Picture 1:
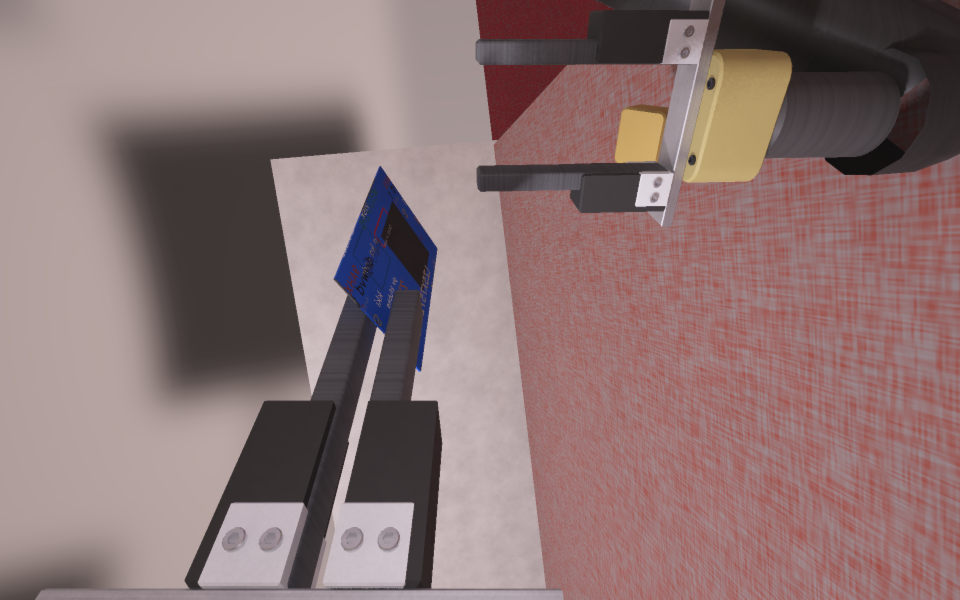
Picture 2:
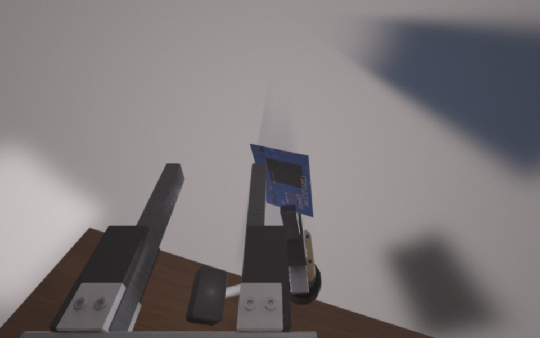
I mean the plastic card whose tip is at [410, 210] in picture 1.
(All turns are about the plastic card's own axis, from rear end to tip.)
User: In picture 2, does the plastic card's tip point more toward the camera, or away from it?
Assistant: Toward
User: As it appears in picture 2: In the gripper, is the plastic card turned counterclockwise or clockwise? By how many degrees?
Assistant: 26° clockwise
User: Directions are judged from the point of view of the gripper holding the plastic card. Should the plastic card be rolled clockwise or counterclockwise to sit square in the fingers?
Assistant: Clockwise
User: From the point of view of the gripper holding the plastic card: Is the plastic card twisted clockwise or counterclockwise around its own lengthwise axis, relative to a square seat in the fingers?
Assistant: Counterclockwise
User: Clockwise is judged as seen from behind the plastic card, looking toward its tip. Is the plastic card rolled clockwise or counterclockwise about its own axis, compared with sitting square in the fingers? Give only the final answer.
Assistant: Counterclockwise
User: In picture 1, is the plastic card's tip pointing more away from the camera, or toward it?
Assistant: Away
